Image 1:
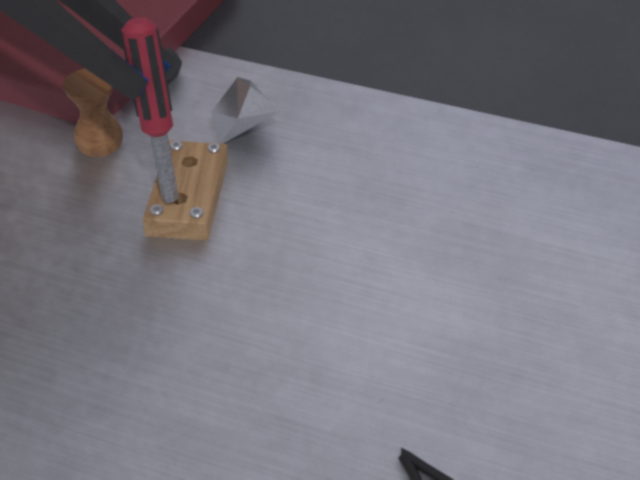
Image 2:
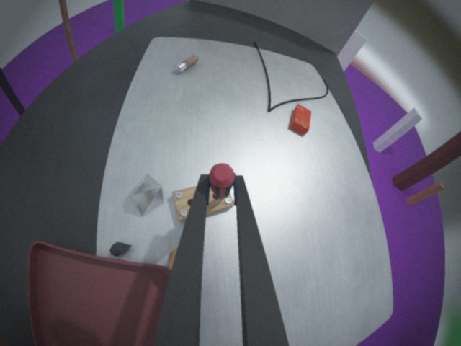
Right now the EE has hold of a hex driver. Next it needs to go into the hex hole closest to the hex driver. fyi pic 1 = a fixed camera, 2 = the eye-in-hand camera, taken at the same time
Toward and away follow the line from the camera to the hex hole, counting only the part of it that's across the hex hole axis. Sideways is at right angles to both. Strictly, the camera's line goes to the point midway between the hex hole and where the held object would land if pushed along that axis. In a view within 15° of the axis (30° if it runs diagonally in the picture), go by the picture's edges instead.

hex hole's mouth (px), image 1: (179, 198)
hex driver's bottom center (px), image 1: (170, 199)
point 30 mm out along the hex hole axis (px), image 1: (172, 148)
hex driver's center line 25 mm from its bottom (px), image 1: (161, 150)
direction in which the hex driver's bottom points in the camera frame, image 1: [0.09, 0.86, 0.51]
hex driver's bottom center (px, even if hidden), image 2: (221, 196)
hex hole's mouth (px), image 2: (216, 195)
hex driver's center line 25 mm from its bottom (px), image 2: (221, 192)
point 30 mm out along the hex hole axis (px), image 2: (222, 184)
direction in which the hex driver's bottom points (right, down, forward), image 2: [-0.05, 0.27, 0.96]
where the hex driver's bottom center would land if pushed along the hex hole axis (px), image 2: (221, 197)
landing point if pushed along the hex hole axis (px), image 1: (171, 203)
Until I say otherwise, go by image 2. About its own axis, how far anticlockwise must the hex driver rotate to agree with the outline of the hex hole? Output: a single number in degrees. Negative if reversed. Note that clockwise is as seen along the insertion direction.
+19
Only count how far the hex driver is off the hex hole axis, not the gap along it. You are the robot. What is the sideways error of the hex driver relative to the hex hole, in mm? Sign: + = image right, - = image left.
+4.8 mm
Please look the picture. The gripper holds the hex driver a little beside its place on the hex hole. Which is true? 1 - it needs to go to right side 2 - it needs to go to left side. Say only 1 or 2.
2
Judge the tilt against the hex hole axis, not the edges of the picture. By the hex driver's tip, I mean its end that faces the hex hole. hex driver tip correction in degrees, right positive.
-5
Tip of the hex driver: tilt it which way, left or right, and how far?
5° to the left
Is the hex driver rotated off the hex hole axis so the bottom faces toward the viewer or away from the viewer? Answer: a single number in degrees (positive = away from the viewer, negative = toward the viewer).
+14
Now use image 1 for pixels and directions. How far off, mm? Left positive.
3.9 mm
